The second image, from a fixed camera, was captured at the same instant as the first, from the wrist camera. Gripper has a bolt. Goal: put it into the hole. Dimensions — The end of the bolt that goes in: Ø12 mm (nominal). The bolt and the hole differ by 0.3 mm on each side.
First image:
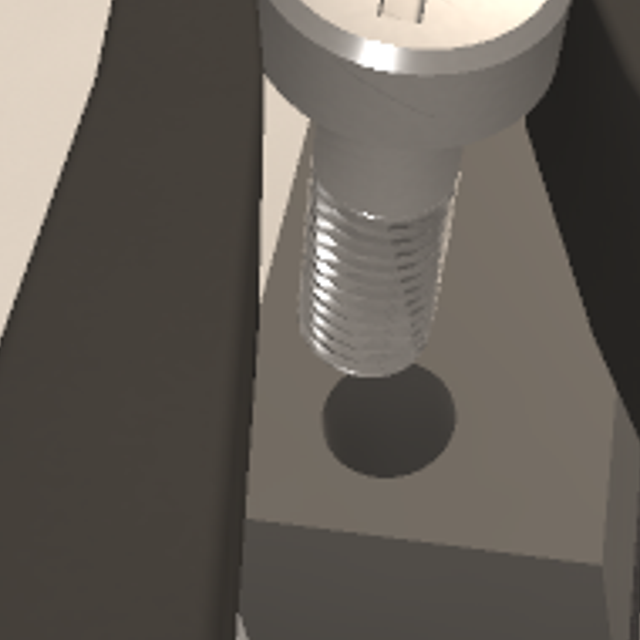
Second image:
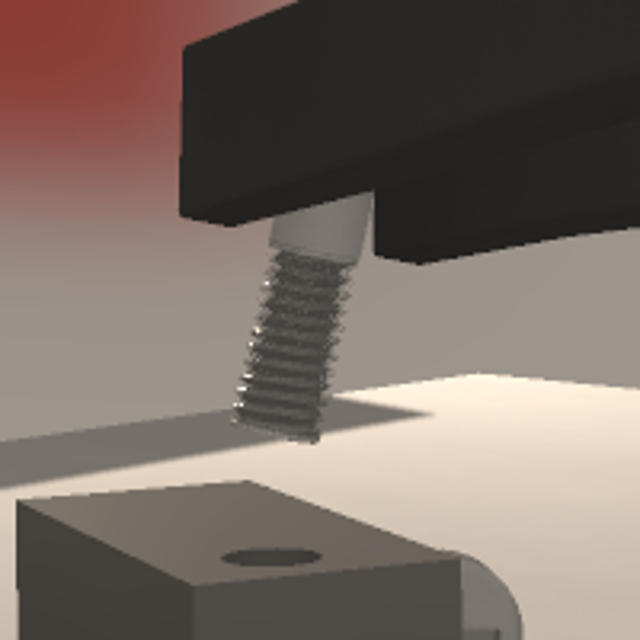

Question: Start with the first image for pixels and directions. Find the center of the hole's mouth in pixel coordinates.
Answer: [388, 417]
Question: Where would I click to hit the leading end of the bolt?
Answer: [364, 320]
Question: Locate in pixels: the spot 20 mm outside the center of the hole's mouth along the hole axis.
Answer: [356, 280]
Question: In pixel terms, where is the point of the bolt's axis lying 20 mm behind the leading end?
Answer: [382, 183]
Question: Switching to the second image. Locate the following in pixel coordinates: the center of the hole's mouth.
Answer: [271, 557]
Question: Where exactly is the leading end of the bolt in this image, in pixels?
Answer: [274, 434]
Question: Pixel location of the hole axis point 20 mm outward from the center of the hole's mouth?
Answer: [269, 398]
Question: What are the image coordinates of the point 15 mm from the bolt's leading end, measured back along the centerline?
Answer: [300, 316]
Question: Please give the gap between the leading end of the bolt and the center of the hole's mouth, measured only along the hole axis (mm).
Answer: 15.6
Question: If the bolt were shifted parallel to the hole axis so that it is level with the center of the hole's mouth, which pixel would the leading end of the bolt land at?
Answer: [275, 558]
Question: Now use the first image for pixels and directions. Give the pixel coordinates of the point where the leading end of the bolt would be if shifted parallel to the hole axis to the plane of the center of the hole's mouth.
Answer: [388, 425]
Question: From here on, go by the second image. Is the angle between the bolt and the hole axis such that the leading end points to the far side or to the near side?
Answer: near side
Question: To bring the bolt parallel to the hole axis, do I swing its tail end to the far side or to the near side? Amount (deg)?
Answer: 3° to the near side
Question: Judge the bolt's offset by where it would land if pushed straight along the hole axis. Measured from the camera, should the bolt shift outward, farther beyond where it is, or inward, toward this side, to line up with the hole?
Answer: Outward
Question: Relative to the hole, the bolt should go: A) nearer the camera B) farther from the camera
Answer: B
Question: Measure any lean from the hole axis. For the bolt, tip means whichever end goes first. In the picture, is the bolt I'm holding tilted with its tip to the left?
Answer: Yes
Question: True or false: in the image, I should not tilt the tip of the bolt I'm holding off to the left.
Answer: True
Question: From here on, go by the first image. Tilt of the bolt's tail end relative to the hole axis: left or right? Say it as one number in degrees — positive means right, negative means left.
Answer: +11
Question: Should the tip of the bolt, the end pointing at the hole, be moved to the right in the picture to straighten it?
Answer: Yes
